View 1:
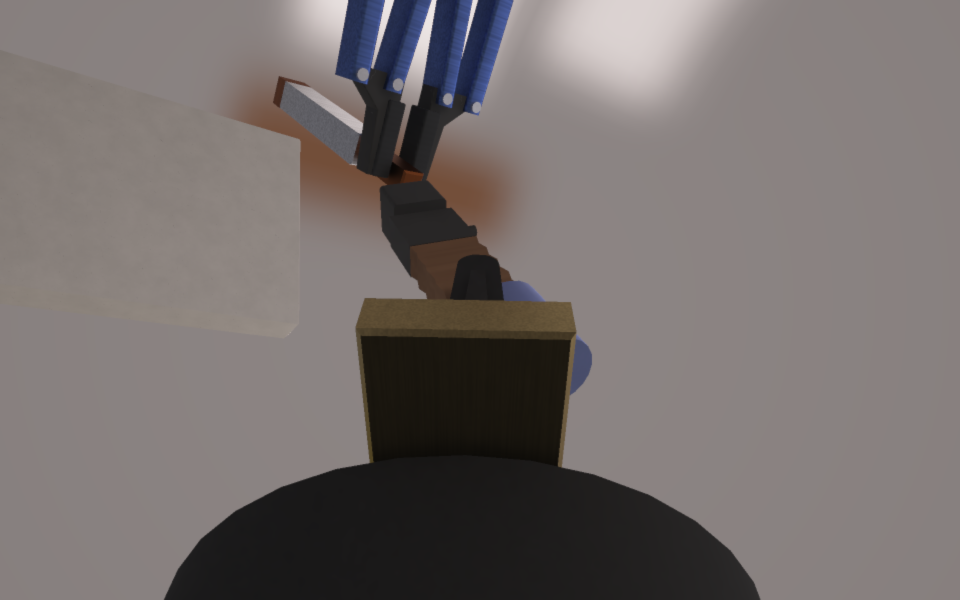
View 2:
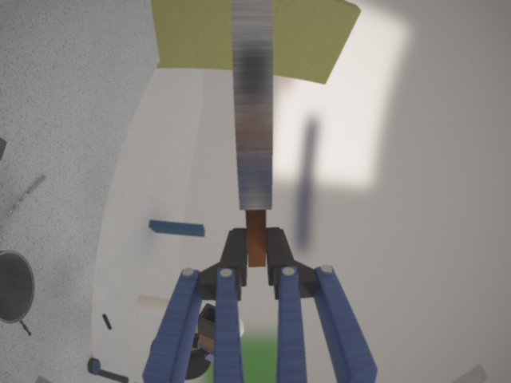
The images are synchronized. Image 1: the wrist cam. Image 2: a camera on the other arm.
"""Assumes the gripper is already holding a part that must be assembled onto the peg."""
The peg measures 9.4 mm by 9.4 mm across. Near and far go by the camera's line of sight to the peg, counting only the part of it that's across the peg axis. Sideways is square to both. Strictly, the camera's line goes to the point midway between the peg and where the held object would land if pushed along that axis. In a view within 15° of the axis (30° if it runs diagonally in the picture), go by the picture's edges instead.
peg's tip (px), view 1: (411, 184)
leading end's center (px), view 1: (405, 206)
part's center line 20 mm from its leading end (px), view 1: (426, 233)
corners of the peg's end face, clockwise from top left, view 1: (406, 173), (422, 176), (416, 194), (400, 191)
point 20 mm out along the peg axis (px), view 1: (437, 203)
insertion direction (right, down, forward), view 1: [-0.55, -0.48, 0.68]
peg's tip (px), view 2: (257, 262)
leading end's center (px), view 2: (211, 314)
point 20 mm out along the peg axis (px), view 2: (257, 283)
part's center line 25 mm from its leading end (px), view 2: (211, 328)
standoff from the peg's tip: 49.0 mm
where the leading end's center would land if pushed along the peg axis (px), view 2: (198, 269)
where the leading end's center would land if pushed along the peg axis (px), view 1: (341, 154)
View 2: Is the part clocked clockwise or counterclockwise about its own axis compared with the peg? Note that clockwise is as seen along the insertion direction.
counterclockwise
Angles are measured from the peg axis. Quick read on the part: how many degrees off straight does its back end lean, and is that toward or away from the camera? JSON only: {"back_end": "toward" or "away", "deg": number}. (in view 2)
{"back_end": "away", "deg": 4}
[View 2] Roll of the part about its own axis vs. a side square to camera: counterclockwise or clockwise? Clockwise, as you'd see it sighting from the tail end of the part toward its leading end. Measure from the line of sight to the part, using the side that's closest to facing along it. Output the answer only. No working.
counterclockwise
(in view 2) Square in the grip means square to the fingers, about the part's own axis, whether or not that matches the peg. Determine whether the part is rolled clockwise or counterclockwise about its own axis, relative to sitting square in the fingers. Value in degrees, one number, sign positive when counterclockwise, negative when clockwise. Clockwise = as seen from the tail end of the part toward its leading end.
-1
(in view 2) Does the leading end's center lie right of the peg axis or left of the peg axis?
left
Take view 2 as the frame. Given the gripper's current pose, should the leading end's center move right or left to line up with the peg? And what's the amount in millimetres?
33.2 mm right
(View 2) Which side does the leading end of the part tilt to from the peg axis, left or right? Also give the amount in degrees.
10 degrees right
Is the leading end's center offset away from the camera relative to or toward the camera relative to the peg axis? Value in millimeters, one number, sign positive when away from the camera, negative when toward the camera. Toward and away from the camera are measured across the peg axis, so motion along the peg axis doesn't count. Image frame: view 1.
-32.3
